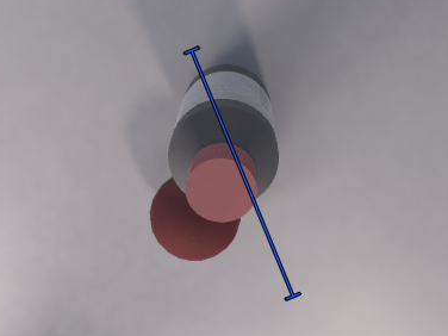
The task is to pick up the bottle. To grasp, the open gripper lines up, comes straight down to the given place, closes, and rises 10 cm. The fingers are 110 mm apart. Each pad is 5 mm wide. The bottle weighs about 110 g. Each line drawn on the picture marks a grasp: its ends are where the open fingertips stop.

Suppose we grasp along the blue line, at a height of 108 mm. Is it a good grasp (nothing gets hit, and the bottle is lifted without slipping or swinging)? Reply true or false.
false
